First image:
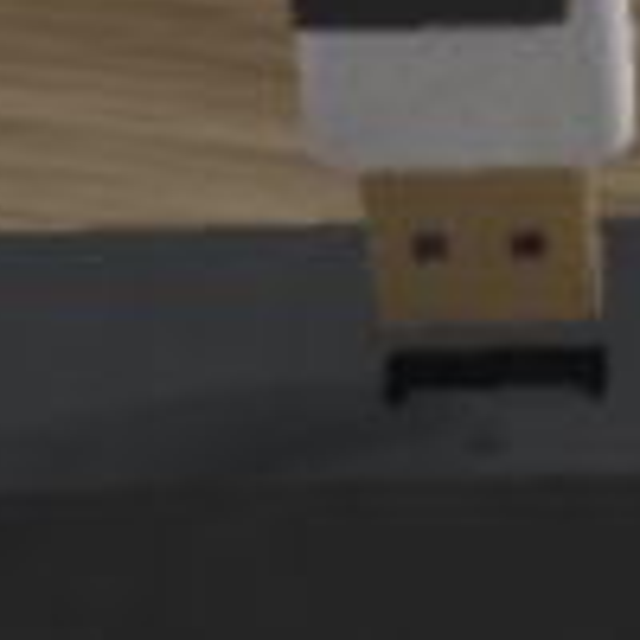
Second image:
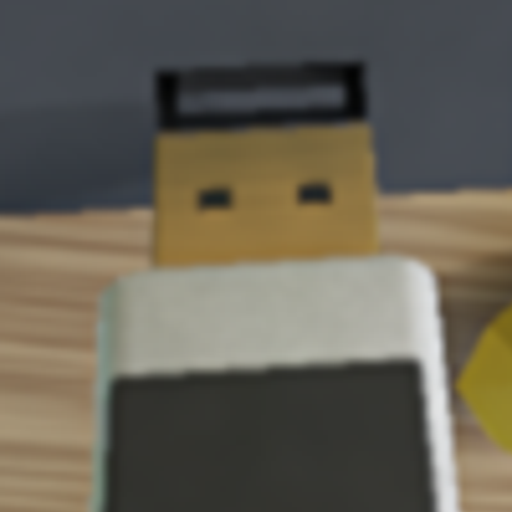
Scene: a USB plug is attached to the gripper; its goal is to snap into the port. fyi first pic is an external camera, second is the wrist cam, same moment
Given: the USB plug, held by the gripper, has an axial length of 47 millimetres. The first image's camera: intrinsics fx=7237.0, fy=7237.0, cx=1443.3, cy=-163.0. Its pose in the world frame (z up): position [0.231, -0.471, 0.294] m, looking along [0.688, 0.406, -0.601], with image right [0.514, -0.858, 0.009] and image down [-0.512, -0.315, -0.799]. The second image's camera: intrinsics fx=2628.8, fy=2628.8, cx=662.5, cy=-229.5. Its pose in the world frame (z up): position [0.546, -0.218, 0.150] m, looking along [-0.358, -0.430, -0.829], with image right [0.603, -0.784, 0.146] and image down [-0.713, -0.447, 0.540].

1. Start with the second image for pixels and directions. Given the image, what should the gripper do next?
It's lined up and straight, so slide it straight in.
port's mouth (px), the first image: (495, 375)
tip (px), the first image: (488, 299)
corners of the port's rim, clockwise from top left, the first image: (386, 350), (608, 343), (605, 400), (380, 407)
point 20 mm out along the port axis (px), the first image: (469, 92)
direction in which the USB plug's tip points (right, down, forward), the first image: [-0.01, 0.80, 0.60]
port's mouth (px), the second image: (261, 96)
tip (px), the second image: (263, 158)
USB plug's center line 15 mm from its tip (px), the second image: (269, 350)
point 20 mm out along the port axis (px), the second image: (269, 344)
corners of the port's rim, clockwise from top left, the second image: (152, 69), (367, 59), (367, 122), (156, 133)
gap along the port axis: 0.55 cm
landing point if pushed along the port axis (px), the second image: (261, 96)
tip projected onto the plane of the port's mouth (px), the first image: (495, 375)
